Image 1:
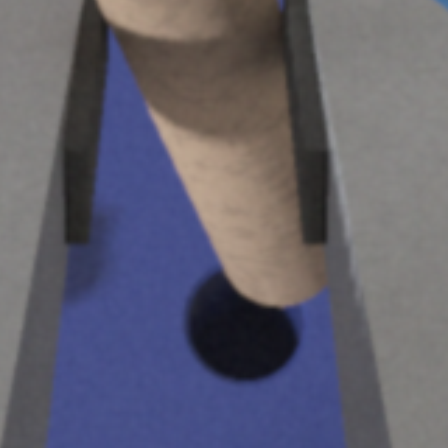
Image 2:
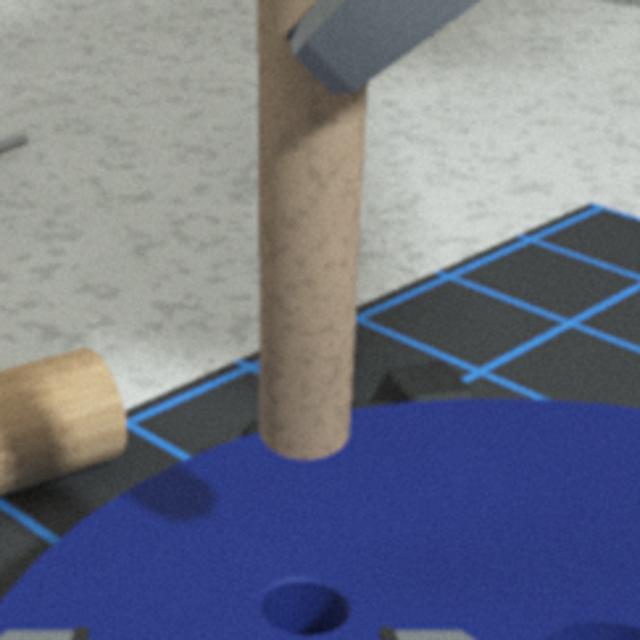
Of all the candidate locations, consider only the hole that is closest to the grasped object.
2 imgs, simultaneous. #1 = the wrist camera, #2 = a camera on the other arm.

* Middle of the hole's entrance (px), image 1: (245, 320)
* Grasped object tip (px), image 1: (281, 243)
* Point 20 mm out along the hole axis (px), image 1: (251, 263)
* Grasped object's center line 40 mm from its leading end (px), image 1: (206, 42)
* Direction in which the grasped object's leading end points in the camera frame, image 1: [0.15, 0.50, 0.85]
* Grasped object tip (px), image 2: (304, 430)
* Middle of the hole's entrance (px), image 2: (305, 604)
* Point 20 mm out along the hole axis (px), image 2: (314, 457)
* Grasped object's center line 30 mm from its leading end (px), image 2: (310, 174)
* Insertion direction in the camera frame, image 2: [-0.02, 0.83, 0.56]
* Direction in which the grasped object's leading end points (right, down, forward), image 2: [0.02, 0.74, 0.68]
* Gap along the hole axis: 21.9 mm
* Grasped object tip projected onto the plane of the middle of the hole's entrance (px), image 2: (294, 592)
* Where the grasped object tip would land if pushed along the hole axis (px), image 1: (271, 308)

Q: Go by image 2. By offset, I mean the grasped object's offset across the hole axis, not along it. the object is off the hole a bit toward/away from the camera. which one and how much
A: away, 2.1 mm

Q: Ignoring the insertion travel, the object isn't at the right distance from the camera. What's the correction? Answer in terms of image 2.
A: Bring it closer to the camera.

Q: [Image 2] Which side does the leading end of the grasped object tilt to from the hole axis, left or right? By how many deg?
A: Right, 1.5°

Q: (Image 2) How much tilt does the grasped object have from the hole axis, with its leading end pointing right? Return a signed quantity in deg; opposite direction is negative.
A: 1.5

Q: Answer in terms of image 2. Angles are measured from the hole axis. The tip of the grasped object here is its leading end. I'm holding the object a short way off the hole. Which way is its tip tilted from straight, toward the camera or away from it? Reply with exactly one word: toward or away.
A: away

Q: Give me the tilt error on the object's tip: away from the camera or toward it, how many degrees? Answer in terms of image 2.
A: Away from the camera, 8.7°

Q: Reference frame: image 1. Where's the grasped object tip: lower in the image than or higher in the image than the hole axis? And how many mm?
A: Higher, 1.0 mm

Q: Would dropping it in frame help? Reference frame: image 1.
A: Yes
